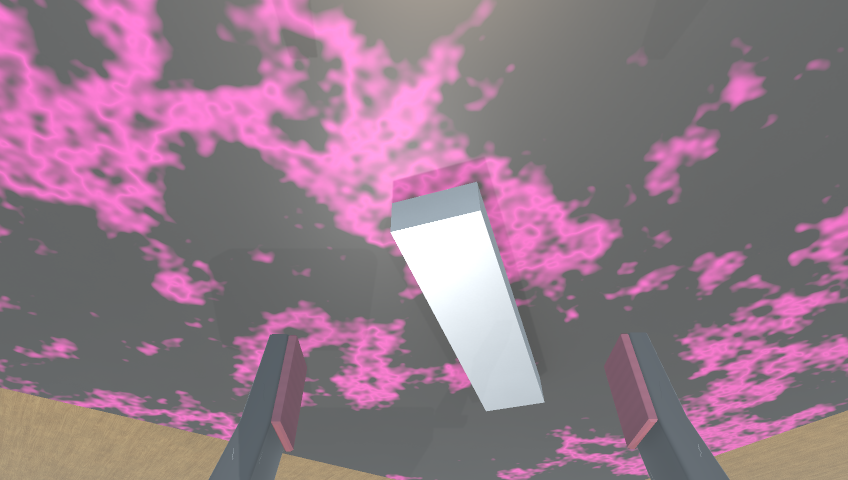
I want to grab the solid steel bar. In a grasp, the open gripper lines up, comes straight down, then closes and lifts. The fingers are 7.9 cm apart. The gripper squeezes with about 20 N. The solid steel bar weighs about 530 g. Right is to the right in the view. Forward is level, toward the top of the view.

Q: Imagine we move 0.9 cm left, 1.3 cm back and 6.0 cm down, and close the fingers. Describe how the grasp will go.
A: It swings in the fingers, since they grip too far from its center of mass.
